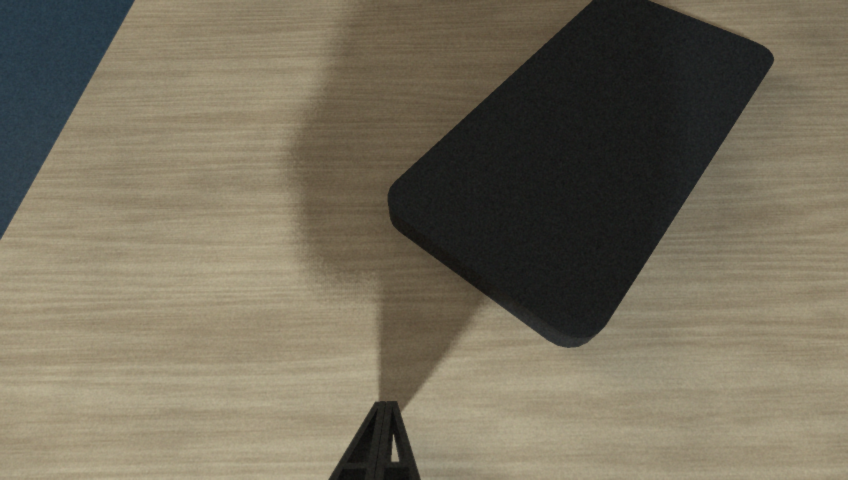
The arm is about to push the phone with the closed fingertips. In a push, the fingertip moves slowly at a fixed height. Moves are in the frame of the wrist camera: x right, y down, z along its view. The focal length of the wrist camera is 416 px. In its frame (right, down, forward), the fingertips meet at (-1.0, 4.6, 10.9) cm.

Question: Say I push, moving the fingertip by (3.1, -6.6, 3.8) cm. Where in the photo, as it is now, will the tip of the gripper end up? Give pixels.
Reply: (484, 183)

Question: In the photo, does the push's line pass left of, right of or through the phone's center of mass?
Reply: Left of it

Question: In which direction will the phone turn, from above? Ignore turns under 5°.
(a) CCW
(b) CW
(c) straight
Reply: b

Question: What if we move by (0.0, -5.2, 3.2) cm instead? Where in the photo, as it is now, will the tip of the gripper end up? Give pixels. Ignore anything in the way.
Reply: (395, 222)
